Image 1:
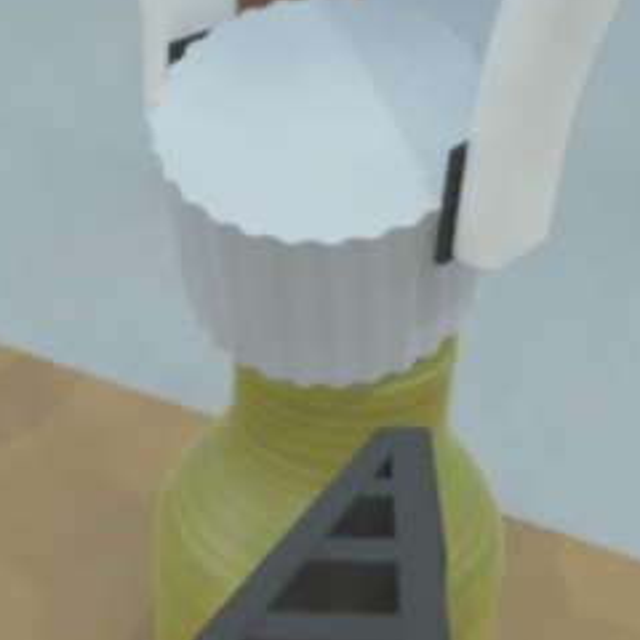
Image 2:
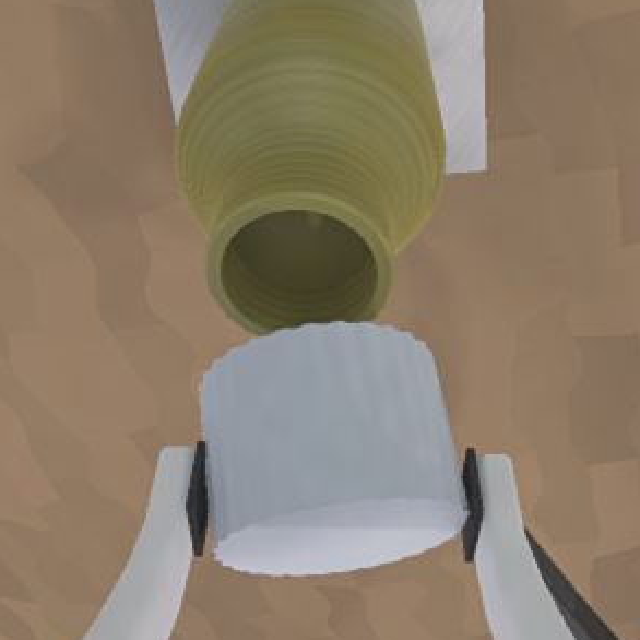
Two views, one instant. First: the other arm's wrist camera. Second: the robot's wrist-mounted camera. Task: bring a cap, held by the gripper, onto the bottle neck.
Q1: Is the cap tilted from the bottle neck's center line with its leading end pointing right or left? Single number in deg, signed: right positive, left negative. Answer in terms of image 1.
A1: 4

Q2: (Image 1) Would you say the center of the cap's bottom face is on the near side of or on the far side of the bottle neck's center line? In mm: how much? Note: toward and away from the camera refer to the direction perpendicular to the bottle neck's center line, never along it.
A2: 11.8 mm to the near side

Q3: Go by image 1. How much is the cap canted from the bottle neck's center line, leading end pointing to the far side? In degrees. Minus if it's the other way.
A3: 22

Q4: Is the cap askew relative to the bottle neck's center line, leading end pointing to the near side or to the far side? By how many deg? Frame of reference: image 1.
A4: 22 deg to the far side

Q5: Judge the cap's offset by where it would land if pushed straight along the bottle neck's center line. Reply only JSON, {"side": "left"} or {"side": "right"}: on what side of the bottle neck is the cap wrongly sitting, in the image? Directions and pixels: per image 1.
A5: {"side": "left"}

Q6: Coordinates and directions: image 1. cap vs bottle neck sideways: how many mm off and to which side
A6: 3.4 mm, left
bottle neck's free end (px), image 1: (346, 321)
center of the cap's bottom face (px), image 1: (329, 262)
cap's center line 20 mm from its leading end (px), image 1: (325, 171)
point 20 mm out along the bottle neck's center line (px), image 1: (356, 216)
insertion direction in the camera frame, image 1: [-0.03, 0.82, 0.57]
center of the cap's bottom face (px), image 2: (317, 382)
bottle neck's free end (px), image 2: (298, 276)
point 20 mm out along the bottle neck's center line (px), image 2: (292, 342)
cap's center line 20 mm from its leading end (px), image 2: (332, 480)
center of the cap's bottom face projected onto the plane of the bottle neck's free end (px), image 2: (320, 321)
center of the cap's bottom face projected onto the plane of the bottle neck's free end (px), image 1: (322, 360)

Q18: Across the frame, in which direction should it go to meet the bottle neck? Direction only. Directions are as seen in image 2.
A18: left

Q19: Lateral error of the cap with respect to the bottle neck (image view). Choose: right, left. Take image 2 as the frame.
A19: Right

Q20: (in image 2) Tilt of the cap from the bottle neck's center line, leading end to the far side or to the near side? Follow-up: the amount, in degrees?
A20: 19 deg to the near side
